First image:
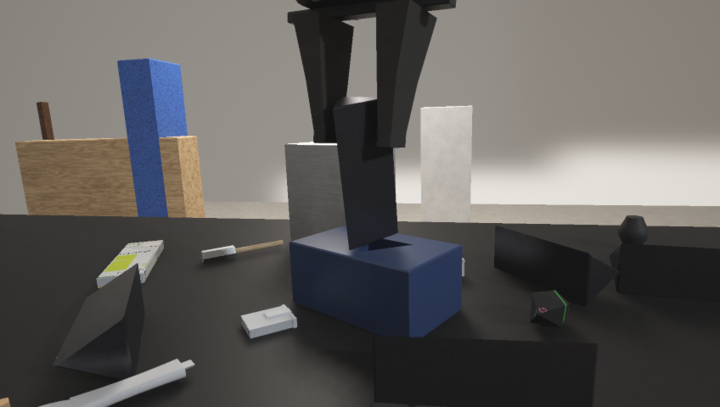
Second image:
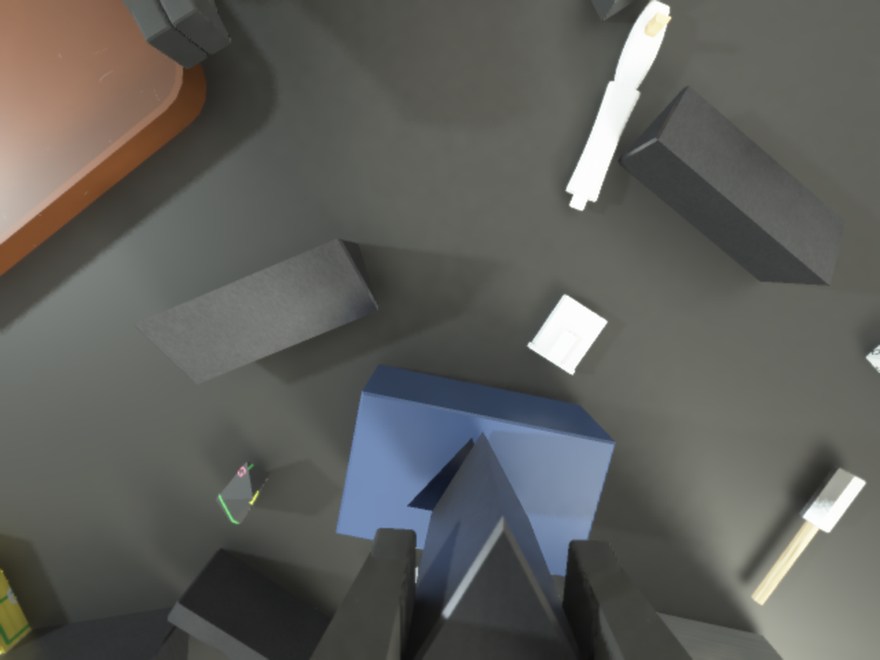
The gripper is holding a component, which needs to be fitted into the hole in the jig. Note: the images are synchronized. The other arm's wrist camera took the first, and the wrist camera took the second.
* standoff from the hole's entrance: 5 mm
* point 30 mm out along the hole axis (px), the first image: [378, 195]
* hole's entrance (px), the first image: [379, 243]
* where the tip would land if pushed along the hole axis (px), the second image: [479, 479]
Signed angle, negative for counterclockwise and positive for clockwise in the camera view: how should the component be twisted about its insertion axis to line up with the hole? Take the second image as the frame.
10°
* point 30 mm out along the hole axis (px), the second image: [464, 543]
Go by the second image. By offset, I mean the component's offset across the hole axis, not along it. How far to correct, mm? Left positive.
7 mm
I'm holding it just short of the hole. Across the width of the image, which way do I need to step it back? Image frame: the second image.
To the left.
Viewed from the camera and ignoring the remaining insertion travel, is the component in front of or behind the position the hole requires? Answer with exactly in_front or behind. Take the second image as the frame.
in_front
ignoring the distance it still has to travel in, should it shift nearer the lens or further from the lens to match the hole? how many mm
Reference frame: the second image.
further from the lens, 3 mm
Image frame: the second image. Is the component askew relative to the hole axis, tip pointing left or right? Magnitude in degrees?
1° right
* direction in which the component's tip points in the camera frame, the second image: [0.06, 0.06, 1.00]
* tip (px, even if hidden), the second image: [480, 486]
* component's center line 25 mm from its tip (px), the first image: [362, 198]
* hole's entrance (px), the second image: [459, 489]
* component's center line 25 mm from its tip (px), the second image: [483, 512]
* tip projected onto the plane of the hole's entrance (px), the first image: [366, 244]
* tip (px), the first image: [366, 236]
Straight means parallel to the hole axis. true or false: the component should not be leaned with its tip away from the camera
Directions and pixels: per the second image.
true
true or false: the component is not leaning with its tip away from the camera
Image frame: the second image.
false
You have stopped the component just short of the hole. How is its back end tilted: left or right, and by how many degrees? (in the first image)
Left, 3°
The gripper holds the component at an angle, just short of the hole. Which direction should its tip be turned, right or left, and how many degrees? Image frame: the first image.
Left, 3 degrees
